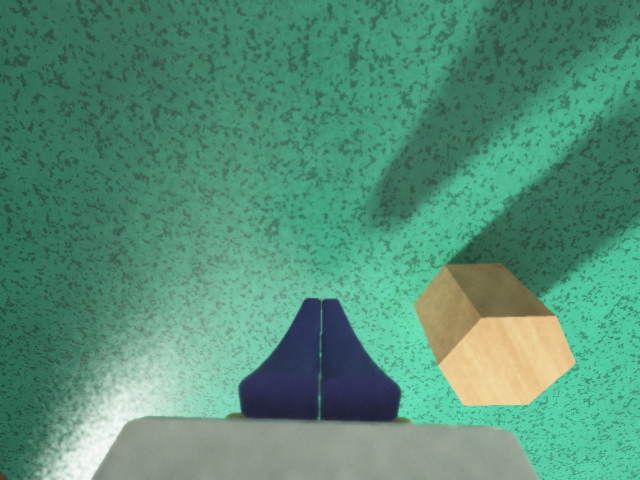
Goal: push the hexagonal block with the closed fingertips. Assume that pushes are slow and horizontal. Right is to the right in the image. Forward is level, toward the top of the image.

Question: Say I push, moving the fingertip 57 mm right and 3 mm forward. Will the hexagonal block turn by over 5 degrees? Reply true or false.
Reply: true

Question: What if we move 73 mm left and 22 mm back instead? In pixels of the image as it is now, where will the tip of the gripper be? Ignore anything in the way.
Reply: (146, 352)

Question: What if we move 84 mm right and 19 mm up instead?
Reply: (580, 351)

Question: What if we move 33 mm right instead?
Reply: (406, 313)

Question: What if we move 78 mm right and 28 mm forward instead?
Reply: (546, 249)

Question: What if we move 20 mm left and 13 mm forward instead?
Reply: (266, 282)

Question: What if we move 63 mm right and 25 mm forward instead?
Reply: (502, 254)

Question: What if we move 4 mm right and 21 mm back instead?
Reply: (330, 354)
